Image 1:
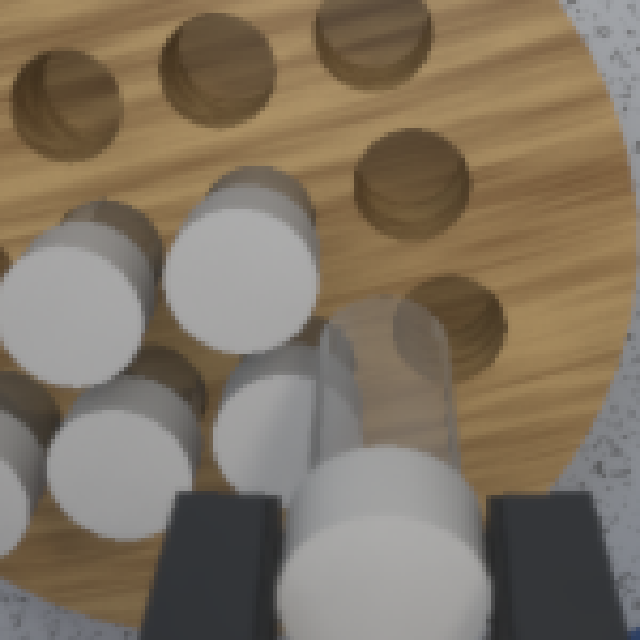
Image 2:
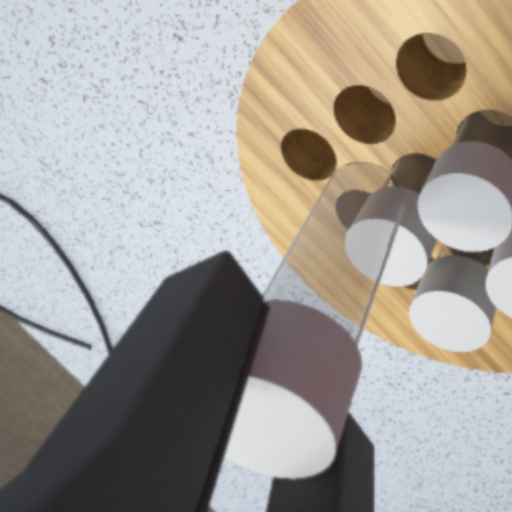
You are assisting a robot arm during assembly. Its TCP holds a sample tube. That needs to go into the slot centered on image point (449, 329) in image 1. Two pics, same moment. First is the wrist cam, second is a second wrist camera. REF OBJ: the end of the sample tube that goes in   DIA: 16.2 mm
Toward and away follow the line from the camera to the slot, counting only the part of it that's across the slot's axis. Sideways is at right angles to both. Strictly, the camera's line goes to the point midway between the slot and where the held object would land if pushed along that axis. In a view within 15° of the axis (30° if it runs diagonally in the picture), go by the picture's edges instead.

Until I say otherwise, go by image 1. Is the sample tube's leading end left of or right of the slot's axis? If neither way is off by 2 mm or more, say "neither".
Left
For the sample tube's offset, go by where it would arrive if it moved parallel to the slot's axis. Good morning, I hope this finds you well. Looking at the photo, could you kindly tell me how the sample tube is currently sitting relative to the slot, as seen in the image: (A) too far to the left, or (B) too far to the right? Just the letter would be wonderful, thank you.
A
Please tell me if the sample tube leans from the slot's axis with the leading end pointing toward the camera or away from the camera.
Toward
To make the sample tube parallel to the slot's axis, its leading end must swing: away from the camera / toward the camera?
Away
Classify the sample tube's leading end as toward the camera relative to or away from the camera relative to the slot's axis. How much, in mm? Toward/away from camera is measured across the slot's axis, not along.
10 mm toward
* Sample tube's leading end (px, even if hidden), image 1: (384, 350)
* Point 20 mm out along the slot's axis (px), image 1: (457, 378)
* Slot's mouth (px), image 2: (430, 67)
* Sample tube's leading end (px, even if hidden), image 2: (367, 193)
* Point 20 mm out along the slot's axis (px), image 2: (405, 106)
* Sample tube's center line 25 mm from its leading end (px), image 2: (328, 278)
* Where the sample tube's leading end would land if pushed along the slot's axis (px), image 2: (415, 115)
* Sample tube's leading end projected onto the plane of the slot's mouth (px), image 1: (381, 271)
